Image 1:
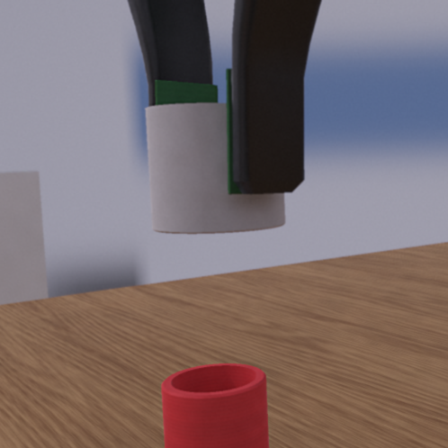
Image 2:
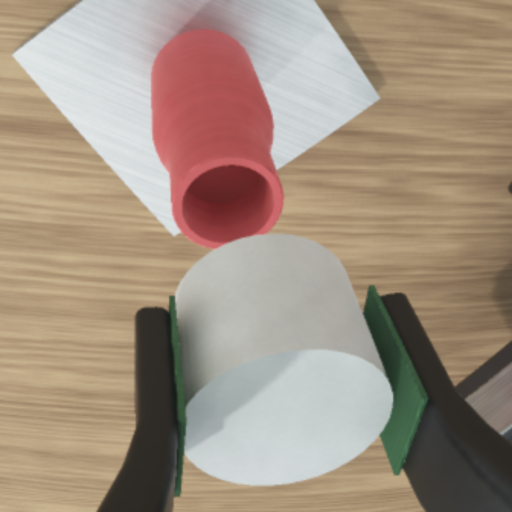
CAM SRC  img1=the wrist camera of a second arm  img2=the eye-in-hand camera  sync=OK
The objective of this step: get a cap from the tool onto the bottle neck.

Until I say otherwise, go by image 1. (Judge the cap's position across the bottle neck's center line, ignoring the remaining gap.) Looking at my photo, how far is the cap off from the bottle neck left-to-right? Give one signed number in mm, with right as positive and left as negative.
+2.2 mm
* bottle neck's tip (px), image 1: (214,378)
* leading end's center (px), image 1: (220,226)
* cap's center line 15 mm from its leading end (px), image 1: (216,138)
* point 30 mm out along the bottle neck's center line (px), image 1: (206,206)
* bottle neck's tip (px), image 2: (228,205)
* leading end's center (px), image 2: (262,304)
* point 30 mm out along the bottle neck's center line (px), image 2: (253,333)
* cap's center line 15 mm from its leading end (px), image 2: (280,391)
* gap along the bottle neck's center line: 26.5 mm
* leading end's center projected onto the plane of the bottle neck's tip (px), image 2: (237,196)
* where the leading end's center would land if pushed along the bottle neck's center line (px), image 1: (227,377)

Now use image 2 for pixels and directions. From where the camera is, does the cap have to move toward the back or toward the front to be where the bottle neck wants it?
back

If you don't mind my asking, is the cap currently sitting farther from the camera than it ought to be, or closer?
closer
